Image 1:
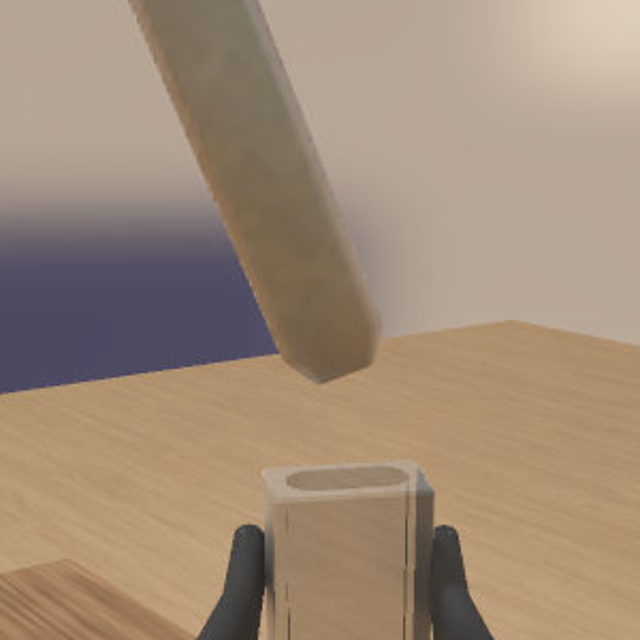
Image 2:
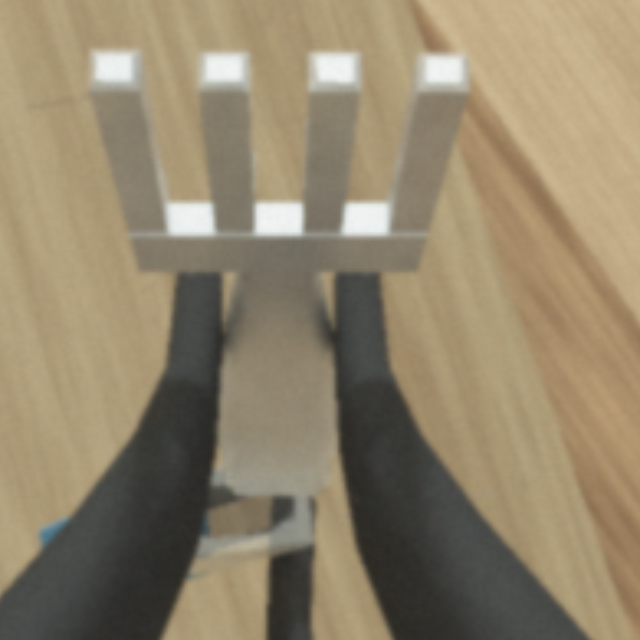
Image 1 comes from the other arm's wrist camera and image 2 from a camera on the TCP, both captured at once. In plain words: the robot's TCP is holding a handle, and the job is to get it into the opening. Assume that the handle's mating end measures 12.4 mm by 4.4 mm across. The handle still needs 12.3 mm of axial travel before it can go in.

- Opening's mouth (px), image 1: (347, 478)
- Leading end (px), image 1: (345, 371)
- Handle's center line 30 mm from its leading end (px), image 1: (241, 118)
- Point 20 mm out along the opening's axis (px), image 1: (348, 309)
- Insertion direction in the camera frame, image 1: [-0.01, 0.93, 0.37]
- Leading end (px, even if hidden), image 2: (277, 481)
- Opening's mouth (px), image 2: (242, 509)
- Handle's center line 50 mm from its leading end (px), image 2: (277, 411)
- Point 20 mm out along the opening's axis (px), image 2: (303, 487)
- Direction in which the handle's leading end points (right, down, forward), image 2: [-0.04, 0.26, 0.96]
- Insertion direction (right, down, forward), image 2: [-0.40, 0.25, 0.88]
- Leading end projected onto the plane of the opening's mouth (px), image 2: (241, 494)
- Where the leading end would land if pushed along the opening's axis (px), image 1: (345, 472)
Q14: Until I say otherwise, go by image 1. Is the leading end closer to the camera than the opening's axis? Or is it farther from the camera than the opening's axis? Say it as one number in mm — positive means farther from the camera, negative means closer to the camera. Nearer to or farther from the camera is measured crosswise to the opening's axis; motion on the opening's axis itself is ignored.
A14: 1.8
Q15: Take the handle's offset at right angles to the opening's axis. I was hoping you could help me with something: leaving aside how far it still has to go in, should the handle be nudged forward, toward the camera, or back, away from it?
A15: forward
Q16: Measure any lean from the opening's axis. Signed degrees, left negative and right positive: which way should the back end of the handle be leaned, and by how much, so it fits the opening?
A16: +22°
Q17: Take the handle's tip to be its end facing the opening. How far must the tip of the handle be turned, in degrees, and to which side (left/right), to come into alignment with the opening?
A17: 22 degrees, left
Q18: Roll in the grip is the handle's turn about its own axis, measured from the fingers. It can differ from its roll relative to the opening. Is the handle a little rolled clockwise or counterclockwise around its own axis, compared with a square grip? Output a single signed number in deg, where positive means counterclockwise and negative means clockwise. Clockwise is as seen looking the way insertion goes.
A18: 0
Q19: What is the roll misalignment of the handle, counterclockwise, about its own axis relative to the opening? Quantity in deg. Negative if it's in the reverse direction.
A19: -8
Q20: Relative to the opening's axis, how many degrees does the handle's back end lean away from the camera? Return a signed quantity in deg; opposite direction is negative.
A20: -1
